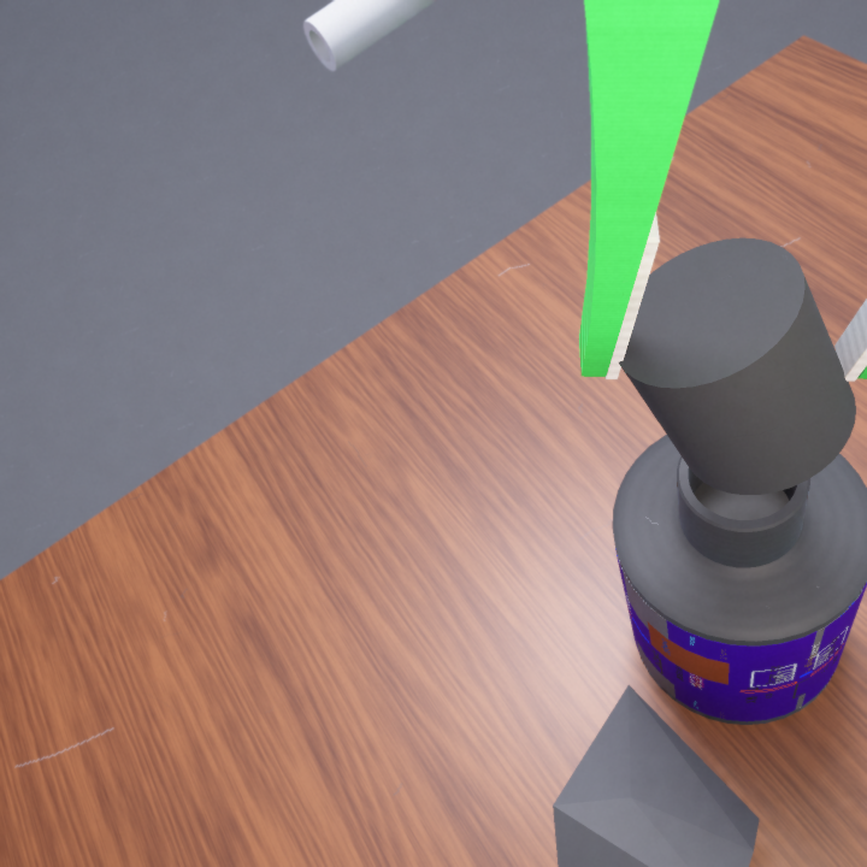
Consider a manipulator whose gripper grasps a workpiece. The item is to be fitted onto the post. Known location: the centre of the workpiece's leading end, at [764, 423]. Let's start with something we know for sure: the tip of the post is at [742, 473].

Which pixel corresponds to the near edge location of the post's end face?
[737, 528]

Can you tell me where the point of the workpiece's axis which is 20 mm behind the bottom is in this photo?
[727, 355]

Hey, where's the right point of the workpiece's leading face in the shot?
[856, 410]

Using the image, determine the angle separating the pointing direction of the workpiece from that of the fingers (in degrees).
34

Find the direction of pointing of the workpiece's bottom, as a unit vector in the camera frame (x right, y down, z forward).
[0.55, 0.56, 0.62]

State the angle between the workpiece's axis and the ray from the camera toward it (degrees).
40

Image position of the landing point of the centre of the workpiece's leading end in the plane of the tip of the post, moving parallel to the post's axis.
[758, 492]

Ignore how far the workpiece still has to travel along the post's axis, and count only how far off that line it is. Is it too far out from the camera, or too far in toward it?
Too far in toward the camera, 4.1 mm.

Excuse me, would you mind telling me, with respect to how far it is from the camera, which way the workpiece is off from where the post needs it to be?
Too near the camera

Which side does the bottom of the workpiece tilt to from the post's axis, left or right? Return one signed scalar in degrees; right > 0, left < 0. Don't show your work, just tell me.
20

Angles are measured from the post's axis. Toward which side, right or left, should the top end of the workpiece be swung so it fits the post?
right

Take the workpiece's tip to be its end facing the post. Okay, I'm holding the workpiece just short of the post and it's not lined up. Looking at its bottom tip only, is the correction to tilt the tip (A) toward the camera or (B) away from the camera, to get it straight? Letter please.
B

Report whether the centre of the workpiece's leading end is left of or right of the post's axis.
Right

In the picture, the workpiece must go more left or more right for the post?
More left
